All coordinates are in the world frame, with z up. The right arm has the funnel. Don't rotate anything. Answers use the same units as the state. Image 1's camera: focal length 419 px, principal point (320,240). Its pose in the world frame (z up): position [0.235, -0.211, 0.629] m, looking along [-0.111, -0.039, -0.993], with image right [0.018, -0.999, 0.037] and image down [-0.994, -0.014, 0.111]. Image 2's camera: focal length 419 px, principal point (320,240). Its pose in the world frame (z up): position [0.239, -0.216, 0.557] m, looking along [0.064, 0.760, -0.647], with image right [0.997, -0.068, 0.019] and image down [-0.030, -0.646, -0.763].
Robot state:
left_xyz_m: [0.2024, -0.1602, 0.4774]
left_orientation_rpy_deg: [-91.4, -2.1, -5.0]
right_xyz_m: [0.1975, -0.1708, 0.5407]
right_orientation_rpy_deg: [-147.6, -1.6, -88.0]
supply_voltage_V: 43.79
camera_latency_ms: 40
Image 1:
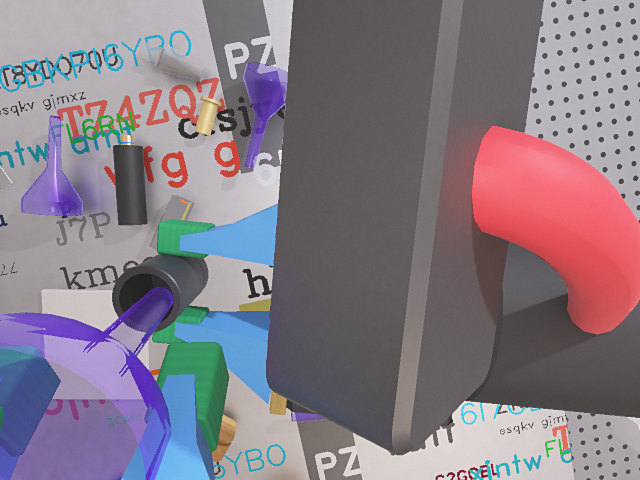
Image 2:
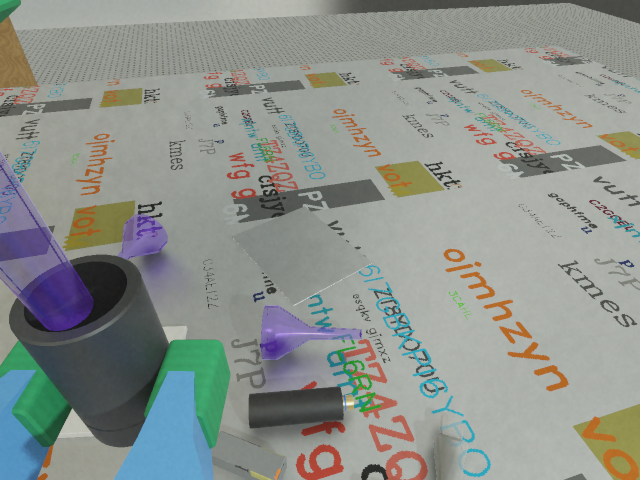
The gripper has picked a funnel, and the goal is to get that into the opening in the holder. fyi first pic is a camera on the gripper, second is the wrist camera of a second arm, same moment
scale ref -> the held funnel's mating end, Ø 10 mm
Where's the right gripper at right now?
[0.1975, -0.1708, 0.5407]
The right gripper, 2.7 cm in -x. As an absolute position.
[0.1705, -0.1708, 0.5407]
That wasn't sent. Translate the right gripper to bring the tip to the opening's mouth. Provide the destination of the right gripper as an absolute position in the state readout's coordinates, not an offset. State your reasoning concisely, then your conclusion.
Now at [0.1975, -0.1708, 0.5407]
Move by [-0.0003, 0.0042, -0.0005]
x: 0.1975 - 0.0003 = 0.1972
y: -0.1708 + 0.0042 = -0.1666
z: 0.5407 - 0.0005 = 0.5402
Final answer: [0.1972, -0.1666, 0.5402]
